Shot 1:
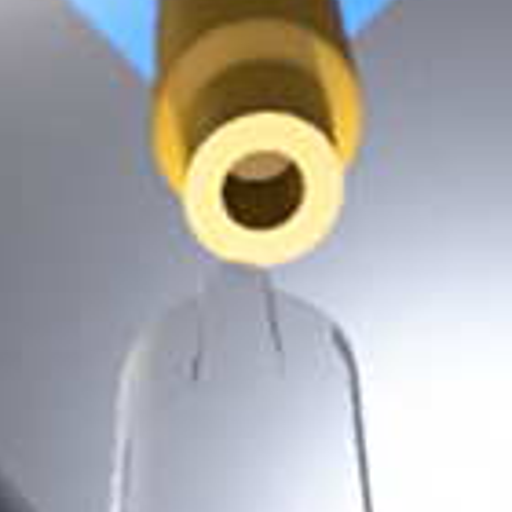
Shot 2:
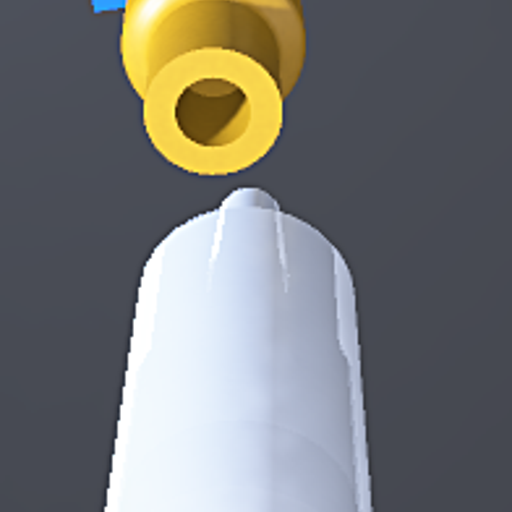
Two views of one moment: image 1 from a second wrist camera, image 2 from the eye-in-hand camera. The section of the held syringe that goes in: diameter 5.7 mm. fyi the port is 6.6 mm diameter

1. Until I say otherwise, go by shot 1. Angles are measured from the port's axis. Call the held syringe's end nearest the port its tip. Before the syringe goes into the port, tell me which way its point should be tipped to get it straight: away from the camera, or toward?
Away

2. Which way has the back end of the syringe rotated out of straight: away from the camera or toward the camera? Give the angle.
Away from the camera, 3°

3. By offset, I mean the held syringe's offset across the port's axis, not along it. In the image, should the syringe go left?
No

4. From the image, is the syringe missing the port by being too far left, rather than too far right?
Yes

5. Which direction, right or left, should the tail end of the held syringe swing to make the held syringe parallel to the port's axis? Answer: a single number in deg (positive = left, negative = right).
-1

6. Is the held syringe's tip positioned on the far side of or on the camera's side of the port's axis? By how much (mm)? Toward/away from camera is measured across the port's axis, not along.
camera's side, 2.0 mm

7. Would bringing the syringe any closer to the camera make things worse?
Yes
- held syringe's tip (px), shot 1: (236, 288)
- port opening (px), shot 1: (262, 191)
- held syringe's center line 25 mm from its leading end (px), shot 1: (241, 499)
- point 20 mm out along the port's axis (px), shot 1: (274, 307)
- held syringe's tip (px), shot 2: (250, 215)
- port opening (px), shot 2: (213, 112)
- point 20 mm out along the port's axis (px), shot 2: (211, 225)
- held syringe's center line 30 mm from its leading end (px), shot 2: (241, 440)
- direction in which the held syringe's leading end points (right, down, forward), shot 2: [0.03, -0.47, 0.88]
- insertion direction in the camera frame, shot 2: [0.00, -0.50, 0.86]
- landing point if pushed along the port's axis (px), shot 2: (246, 100)
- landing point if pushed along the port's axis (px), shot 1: (229, 171)

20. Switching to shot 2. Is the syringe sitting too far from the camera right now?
No

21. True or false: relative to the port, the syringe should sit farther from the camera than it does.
True

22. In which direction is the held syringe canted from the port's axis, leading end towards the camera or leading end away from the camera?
away
